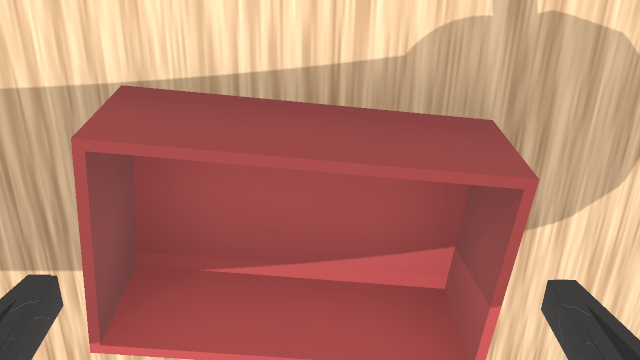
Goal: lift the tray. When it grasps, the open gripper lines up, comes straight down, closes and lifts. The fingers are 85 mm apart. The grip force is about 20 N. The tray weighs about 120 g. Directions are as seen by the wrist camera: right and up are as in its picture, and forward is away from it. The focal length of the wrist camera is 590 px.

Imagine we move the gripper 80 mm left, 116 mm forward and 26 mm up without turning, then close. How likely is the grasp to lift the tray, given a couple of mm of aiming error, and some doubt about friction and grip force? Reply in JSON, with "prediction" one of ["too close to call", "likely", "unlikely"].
{"prediction": "likely"}

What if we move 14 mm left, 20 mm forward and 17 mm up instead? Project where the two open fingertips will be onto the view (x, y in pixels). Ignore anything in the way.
(37, 190) and (441, 195)

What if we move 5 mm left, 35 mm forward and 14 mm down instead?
(107, 323) and (467, 326)
